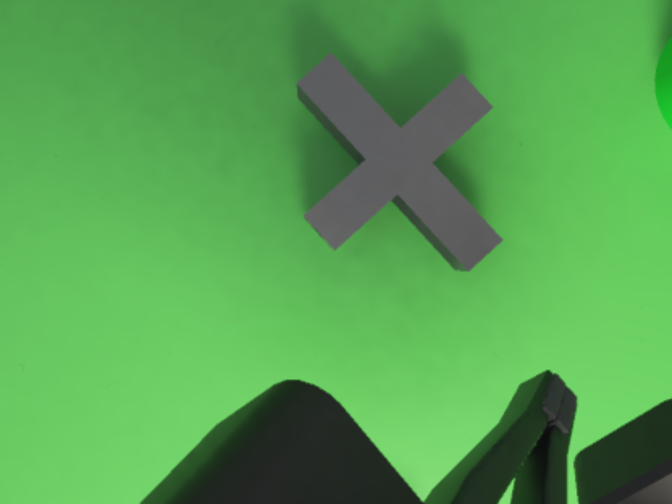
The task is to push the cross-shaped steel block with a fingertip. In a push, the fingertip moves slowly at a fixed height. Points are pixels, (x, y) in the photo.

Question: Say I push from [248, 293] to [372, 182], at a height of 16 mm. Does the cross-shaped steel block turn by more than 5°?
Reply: No
